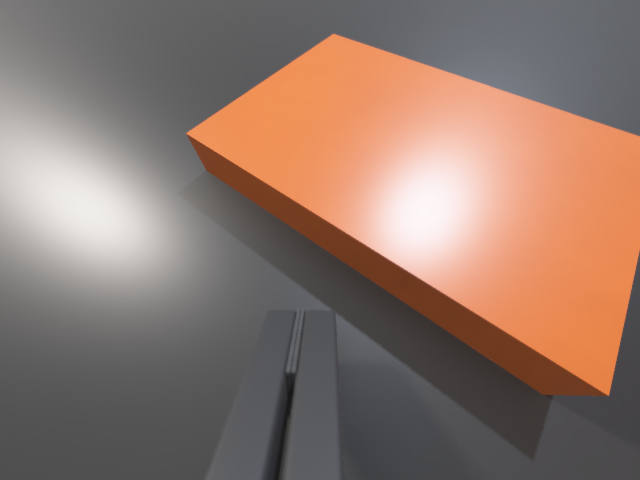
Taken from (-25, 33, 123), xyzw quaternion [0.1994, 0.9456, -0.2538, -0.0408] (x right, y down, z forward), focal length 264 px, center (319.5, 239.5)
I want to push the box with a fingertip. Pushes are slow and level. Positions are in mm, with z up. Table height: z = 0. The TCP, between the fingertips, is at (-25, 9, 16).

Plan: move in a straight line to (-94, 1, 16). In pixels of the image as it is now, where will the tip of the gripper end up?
(436, 247)

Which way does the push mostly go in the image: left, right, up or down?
right

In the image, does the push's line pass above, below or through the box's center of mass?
Below it

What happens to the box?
It slides, and turns counterclockwise by about 15° (seen from above).

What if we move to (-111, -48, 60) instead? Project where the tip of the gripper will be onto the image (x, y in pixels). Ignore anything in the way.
(438, 83)

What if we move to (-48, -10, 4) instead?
(335, 274)
